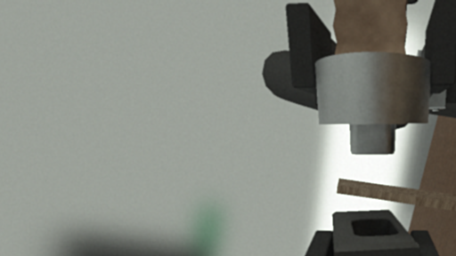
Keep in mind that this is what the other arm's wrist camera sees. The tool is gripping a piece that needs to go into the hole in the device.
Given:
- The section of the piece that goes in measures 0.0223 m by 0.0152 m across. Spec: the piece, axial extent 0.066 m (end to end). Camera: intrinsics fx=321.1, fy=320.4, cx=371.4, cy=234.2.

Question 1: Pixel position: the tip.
[374, 152]
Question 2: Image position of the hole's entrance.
[373, 226]
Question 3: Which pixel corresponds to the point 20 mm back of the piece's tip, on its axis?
[373, 91]
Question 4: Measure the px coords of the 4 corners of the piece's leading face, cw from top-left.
[349, 155], [357, 149], [394, 149], [394, 154]
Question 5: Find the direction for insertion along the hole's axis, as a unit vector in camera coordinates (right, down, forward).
[0.01, 0.95, 0.31]
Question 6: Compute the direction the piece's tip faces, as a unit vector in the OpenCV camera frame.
[0.01, 0.94, 0.33]
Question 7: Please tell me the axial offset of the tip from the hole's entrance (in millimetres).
28.8
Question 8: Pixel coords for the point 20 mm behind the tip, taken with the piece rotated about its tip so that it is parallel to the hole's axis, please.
[373, 91]
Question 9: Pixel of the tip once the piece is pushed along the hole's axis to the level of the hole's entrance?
[374, 229]
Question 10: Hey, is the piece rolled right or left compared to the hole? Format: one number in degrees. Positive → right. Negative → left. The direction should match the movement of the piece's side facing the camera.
-12
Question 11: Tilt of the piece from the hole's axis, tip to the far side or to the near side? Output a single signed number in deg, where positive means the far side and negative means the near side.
1
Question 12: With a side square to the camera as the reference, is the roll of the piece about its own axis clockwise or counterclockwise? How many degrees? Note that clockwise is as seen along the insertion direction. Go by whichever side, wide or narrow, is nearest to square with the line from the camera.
4° clockwise
